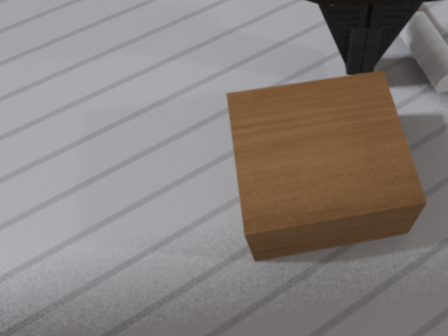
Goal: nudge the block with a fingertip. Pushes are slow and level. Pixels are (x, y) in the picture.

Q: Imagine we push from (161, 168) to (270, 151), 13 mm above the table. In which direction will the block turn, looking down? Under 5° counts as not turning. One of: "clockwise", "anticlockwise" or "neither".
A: clockwise
